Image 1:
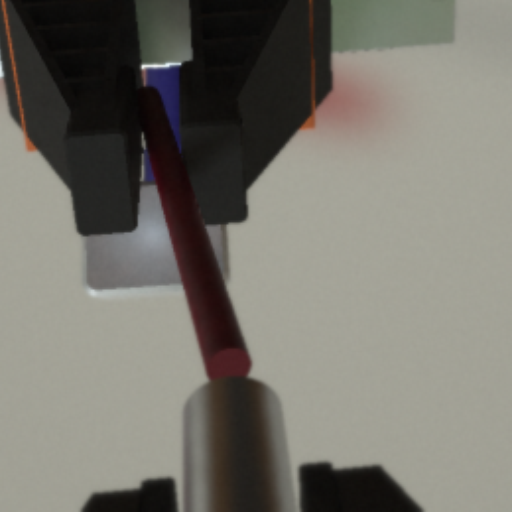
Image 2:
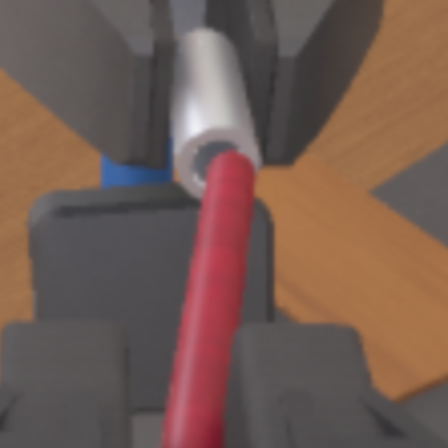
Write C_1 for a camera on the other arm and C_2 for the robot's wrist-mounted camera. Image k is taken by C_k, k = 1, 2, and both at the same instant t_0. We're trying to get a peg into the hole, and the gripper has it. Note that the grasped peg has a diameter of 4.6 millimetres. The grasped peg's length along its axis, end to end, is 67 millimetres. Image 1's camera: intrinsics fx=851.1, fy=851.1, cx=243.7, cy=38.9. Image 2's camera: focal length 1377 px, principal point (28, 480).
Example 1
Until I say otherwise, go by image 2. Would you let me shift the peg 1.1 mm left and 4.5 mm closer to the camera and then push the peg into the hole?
Not yet. That move goes the wrong way. Tilt the peg's tail end 8° right and 3° farther from the camera, pivoting on its tip. Move the peg 1.1 mm left and 4.5 mm farther from the camera. Then guide it straight in.
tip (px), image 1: (229, 367)
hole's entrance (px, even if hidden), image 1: (232, 415)
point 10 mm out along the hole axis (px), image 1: (226, 334)
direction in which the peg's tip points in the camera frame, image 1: [0.22, 0.33, -0.92]
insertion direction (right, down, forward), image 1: [0.07, 0.37, -0.93]
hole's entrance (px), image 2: (218, 164)
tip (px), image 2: (231, 174)
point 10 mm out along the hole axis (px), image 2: (226, 213)
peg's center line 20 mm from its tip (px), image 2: (215, 284)
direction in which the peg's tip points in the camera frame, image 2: [0.18, -0.63, 0.75]
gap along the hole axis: 10.6 mm
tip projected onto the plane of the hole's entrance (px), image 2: (222, 123)
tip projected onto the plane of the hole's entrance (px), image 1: (235, 456)
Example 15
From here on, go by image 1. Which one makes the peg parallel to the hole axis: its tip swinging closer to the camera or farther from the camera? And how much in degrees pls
1° farther
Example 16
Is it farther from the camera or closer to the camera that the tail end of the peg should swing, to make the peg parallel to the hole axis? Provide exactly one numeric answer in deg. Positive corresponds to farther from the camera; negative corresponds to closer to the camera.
-1
